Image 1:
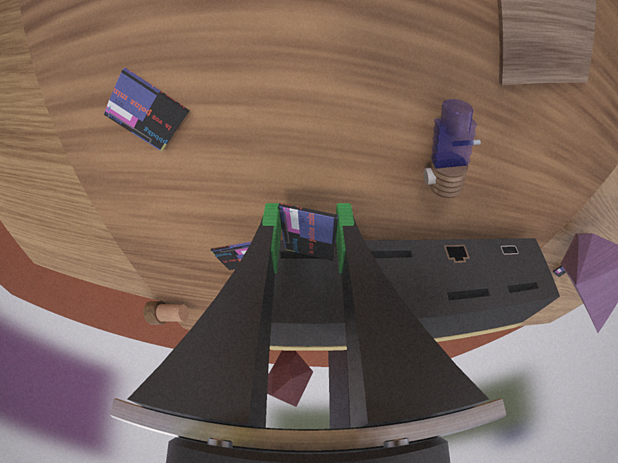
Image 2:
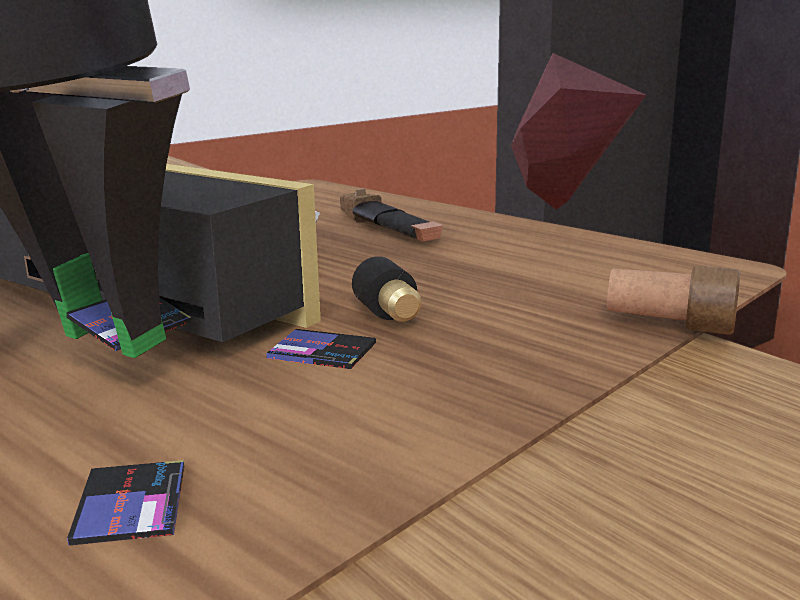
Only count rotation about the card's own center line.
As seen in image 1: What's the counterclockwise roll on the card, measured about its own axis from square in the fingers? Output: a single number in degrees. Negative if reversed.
-16

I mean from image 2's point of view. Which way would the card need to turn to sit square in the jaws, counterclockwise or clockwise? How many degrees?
counterclockwise, 16 deg

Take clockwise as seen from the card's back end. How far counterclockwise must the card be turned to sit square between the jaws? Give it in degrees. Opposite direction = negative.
16

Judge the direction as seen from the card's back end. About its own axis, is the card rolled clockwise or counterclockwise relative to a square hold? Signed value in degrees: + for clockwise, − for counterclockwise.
16
